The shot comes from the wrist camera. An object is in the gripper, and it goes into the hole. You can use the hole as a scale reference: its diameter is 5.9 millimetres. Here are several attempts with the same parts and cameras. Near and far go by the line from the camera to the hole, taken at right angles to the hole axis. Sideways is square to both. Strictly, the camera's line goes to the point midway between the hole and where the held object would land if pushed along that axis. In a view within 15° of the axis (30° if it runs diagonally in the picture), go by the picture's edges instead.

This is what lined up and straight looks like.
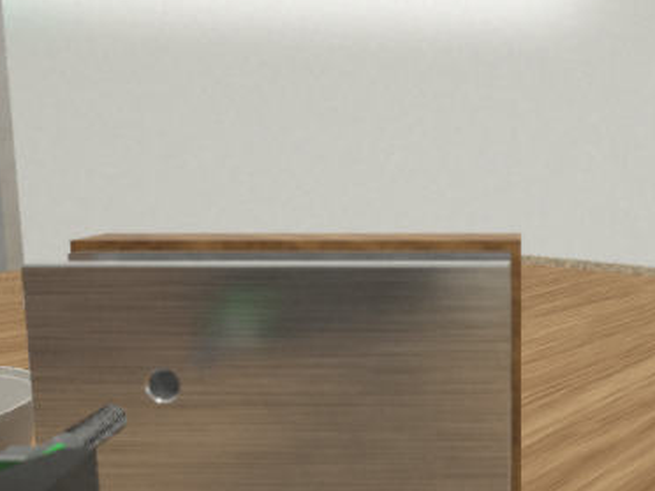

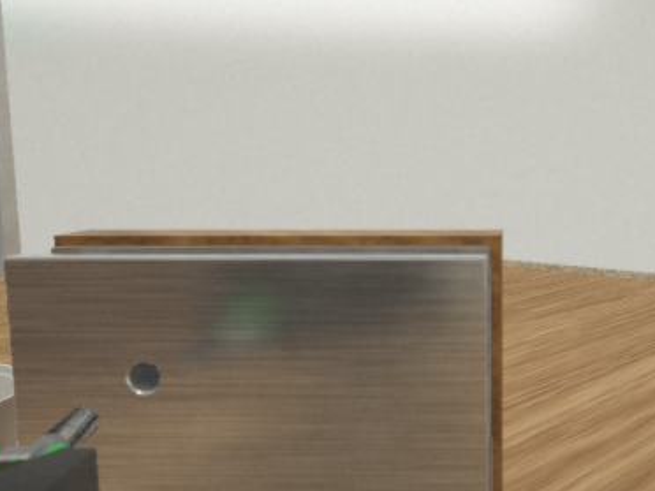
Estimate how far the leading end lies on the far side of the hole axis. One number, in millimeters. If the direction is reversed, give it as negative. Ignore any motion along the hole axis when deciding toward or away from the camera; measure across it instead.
0.8

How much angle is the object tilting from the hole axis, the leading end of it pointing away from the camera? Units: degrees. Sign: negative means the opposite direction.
9
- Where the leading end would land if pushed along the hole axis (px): [143, 385]

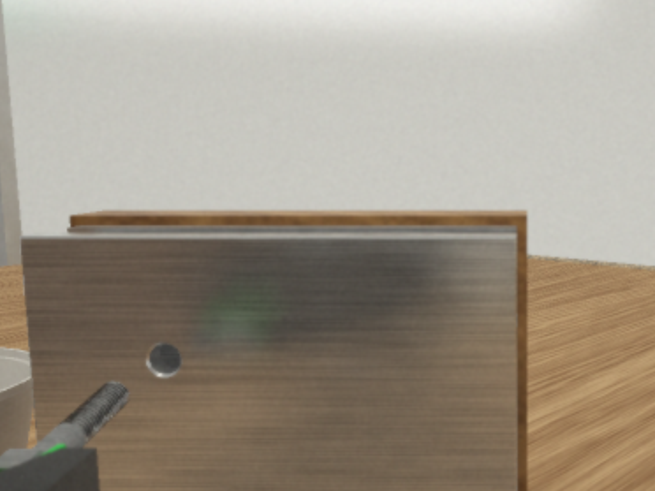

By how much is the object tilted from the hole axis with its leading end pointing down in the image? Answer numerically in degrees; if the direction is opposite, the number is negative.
-8

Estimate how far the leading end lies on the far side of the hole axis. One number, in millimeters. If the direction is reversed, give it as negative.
0.8

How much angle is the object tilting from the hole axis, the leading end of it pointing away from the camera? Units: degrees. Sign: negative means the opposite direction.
-7
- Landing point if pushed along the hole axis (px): [162, 365]

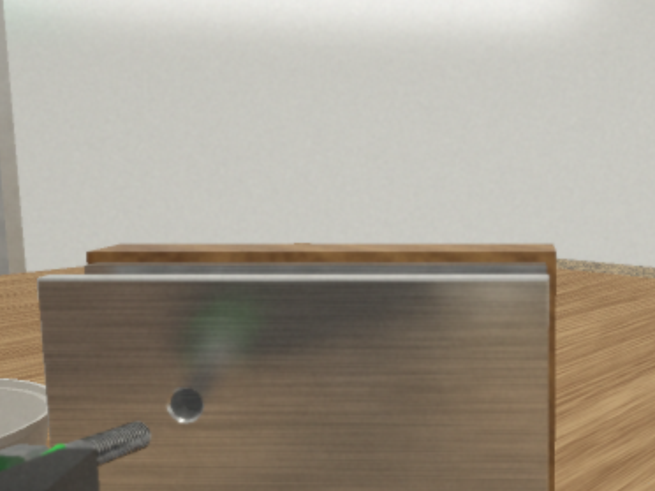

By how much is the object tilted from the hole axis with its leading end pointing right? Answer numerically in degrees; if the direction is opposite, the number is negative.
9

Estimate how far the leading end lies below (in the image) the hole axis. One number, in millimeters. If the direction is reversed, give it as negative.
1.3

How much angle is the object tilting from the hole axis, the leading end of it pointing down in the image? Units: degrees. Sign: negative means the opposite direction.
7
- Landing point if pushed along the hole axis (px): [169, 411]

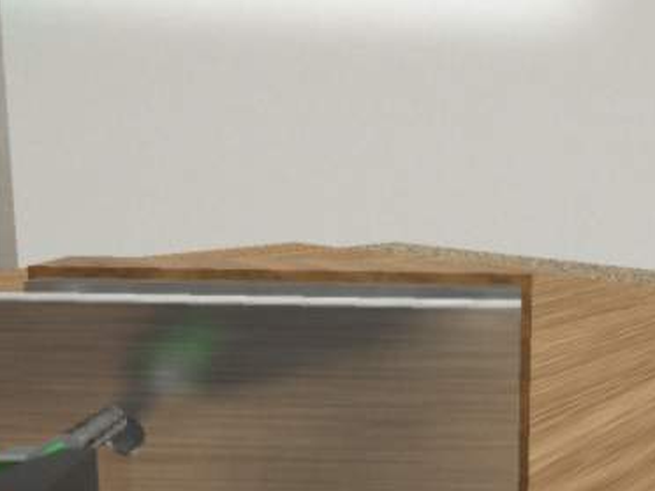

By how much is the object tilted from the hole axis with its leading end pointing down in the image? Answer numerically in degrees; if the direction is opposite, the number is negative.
1

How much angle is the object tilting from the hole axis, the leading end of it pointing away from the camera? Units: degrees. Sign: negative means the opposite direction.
1
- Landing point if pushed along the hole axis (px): [113, 420]

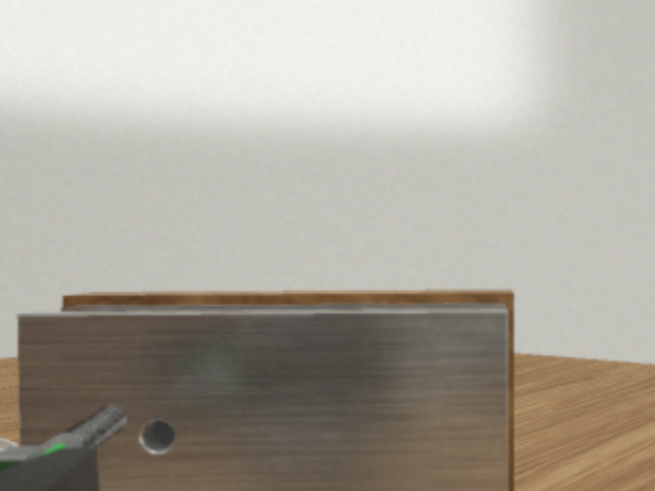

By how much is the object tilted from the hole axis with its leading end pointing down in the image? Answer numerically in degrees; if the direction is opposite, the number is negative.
-4

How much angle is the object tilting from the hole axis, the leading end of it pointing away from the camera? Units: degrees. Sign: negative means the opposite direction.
-6
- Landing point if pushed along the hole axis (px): [152, 399]

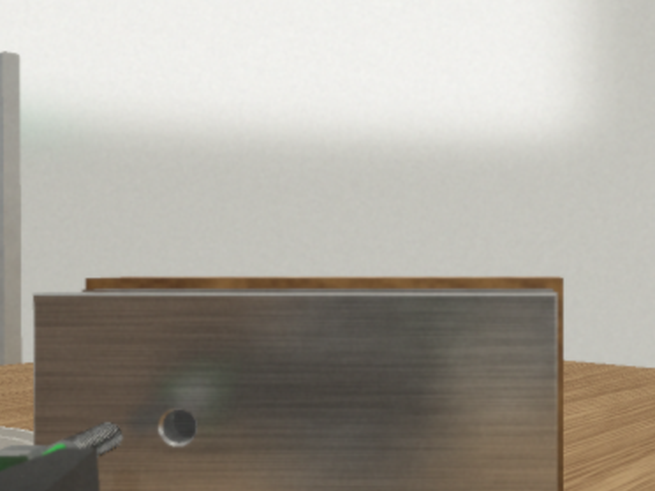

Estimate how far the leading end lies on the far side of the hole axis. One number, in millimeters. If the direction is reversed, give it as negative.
8.8

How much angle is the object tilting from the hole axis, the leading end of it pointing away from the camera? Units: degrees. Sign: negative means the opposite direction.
2
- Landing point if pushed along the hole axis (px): [124, 429]

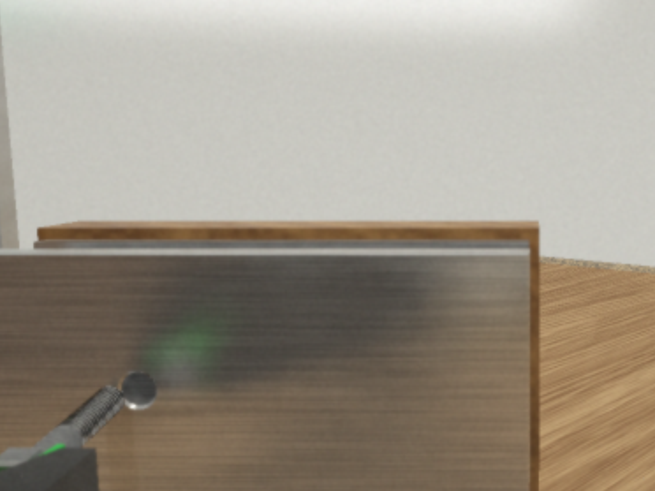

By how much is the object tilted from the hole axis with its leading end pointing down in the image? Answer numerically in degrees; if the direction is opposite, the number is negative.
-7

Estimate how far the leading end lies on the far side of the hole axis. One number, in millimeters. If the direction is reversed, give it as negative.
3.5

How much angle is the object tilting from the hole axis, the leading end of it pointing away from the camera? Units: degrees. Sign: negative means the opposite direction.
-4
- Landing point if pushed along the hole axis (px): [117, 395]
